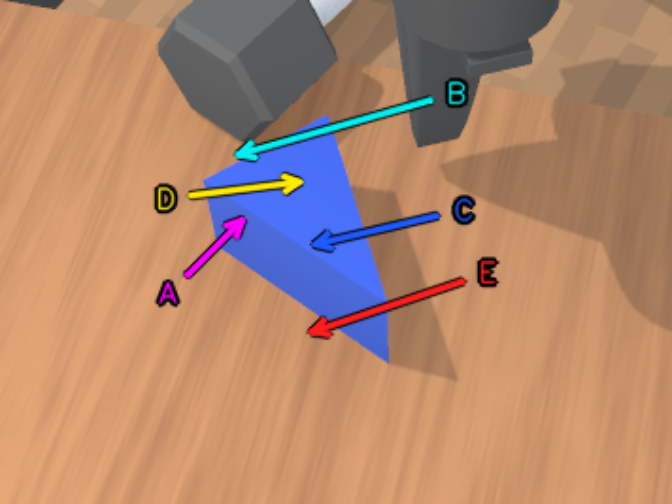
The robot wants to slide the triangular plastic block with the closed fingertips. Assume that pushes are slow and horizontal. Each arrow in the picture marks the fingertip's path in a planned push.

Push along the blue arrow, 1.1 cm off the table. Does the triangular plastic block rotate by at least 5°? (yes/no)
no
